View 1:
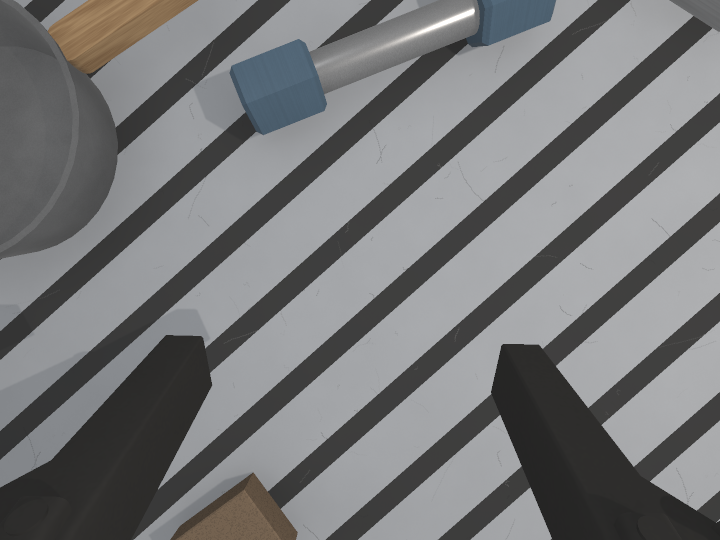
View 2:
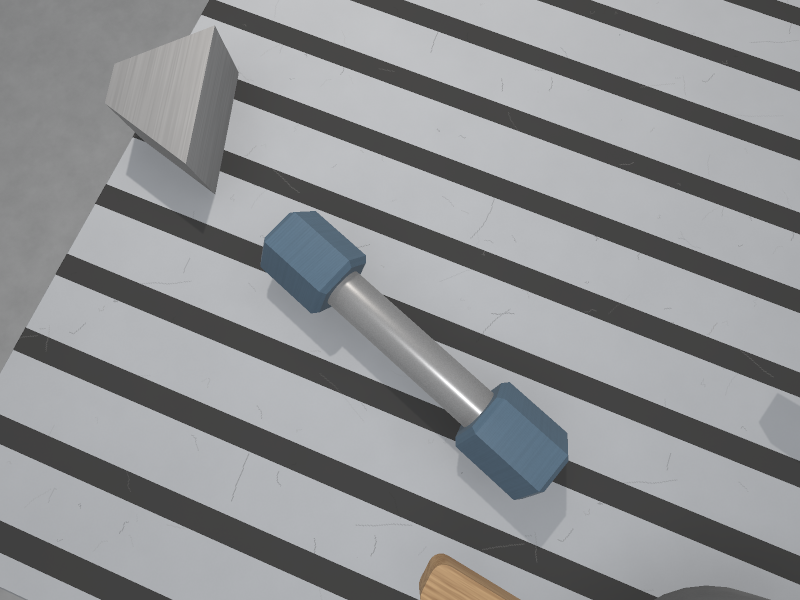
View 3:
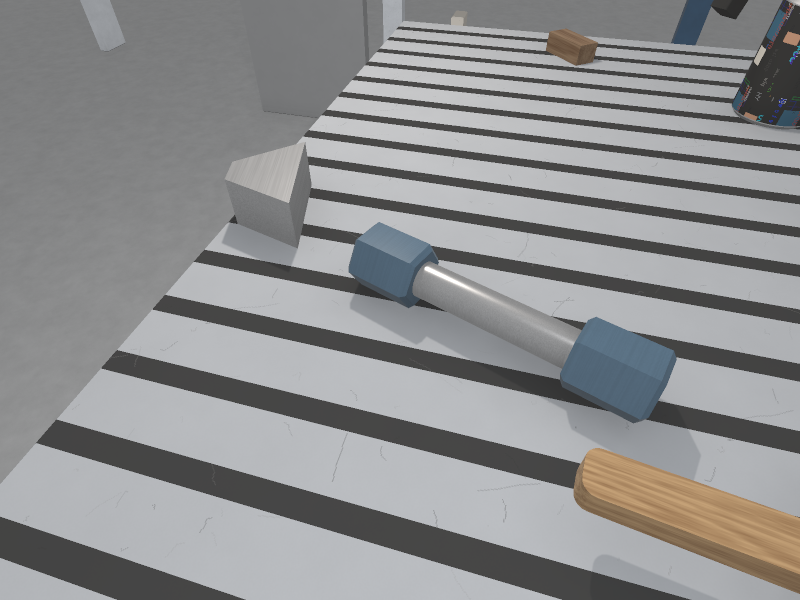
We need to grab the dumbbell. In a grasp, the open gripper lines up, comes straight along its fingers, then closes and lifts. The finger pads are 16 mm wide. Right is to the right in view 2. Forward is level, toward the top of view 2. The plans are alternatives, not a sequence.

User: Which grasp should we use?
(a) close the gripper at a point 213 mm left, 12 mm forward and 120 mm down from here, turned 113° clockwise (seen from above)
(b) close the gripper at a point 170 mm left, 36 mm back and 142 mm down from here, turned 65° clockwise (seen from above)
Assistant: (b)

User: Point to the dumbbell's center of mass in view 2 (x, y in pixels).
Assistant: (409, 347)
